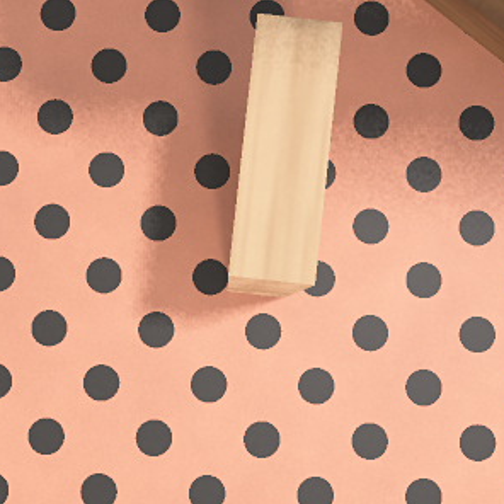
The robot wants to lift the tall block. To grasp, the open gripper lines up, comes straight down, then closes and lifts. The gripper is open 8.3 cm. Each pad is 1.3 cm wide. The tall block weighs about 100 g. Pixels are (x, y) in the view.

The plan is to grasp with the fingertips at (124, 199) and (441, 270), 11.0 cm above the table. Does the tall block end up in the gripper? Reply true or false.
true
